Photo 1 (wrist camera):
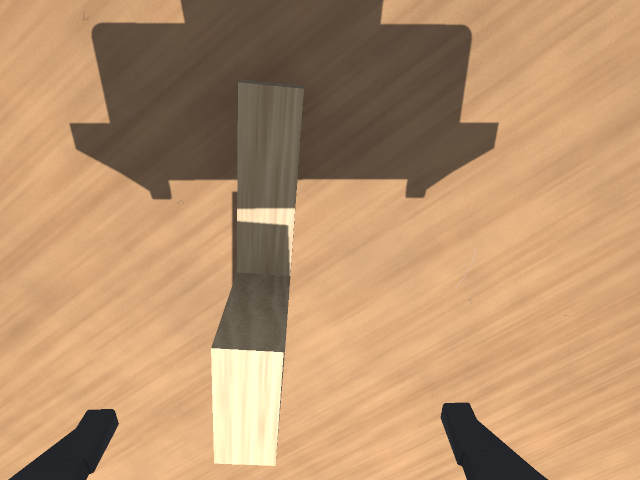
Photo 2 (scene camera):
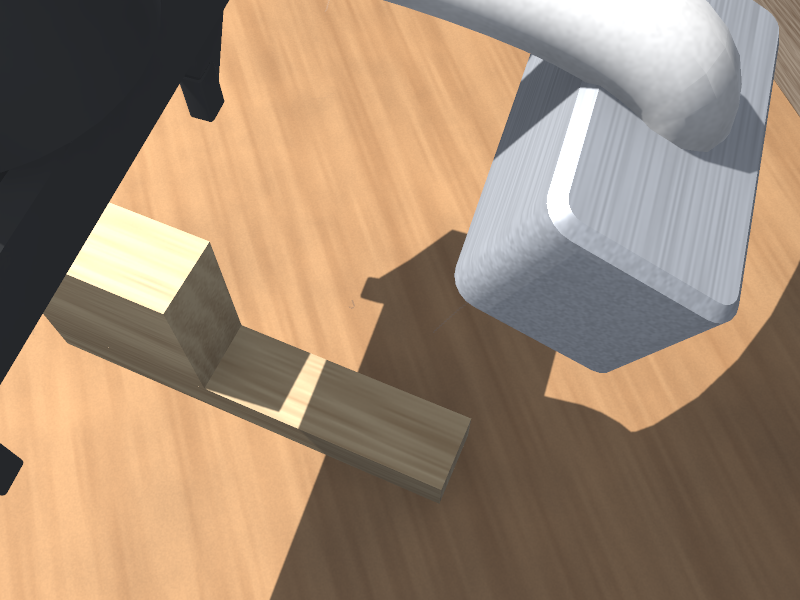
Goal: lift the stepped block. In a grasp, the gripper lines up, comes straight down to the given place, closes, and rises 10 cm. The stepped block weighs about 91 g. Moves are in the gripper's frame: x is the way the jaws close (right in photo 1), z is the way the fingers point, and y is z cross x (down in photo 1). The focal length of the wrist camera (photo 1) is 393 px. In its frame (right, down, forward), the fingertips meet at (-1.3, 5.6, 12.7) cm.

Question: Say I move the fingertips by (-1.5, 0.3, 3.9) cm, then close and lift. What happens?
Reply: It's held firmly, and lifts cleanly.

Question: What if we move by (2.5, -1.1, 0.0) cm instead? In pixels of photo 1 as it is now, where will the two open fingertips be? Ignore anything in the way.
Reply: (192, 390) and (524, 384)

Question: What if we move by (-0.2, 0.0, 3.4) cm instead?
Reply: (149, 346) and (409, 342)
